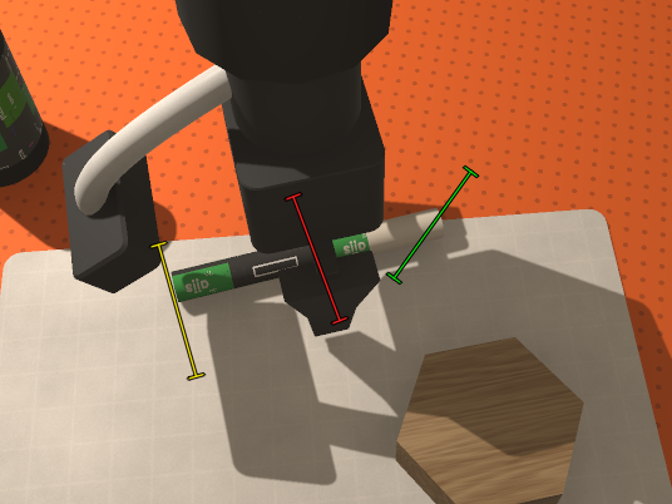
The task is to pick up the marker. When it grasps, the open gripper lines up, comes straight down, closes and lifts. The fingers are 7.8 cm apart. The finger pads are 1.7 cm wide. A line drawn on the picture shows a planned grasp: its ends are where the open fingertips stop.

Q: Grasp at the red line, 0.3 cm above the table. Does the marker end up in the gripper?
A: Yes.
